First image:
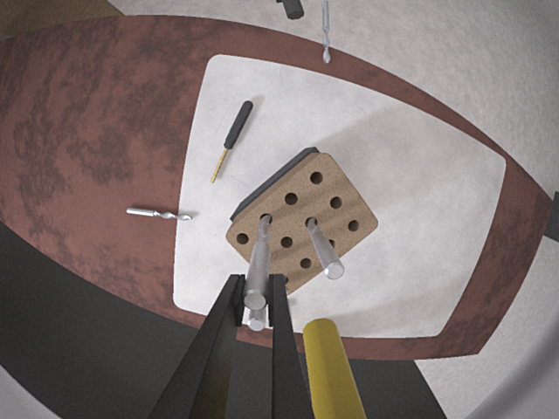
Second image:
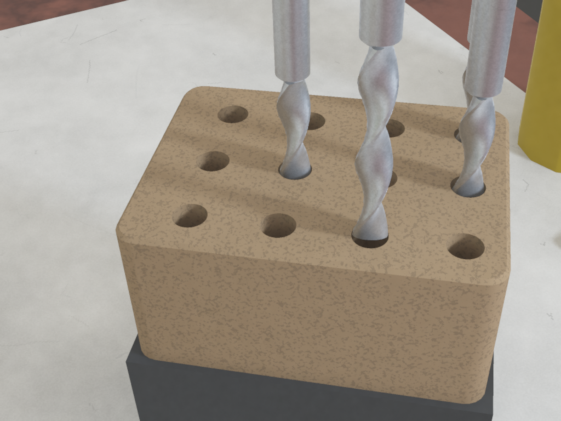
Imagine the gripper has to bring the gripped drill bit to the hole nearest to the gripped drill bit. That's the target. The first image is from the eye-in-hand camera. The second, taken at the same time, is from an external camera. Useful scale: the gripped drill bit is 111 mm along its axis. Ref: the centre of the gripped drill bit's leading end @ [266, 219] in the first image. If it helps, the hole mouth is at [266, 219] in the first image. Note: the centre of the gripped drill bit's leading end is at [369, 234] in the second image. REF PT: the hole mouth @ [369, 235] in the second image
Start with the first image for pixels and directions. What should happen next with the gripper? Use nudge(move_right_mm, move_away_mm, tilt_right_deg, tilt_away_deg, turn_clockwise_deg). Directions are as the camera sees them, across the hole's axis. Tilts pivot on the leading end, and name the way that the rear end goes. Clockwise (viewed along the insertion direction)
nudge(-0.2, -0.1, 0, 0, 0)
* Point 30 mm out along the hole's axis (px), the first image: [264, 231]
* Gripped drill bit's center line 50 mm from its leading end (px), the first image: [263, 242]
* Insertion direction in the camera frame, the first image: [-0.02, -0.24, 0.97]
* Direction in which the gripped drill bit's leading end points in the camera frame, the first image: [-0.01, -0.23, 0.97]
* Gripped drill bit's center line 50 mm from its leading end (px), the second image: [378, 80]
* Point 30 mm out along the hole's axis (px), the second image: [374, 148]
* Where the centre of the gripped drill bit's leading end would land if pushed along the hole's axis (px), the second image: [369, 235]
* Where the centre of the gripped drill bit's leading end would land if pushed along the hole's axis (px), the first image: [266, 219]
